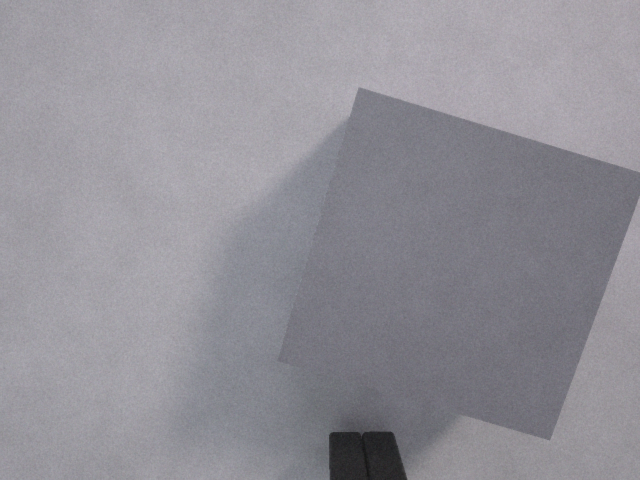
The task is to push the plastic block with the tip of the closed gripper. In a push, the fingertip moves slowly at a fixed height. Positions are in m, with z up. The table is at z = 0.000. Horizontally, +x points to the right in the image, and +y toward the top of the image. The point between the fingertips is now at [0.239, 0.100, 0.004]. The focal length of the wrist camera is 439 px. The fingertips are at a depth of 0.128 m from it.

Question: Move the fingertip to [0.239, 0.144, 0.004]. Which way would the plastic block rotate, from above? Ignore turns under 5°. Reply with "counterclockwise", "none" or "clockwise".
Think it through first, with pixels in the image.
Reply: The push goes from [361, 459] to [364, 312].
In the image, it goes mostly up.
The center of mass is at [438, 260]. Projected to the push's height, it's at [428, 254].
The push's line passes left of the center of mass.
Pushing up, left of the center of mass, turns it clockwise.
Answer: clockwise

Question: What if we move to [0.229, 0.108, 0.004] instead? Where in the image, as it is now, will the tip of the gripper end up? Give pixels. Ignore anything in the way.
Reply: [326, 432]

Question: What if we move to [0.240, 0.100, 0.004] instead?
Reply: [364, 459]
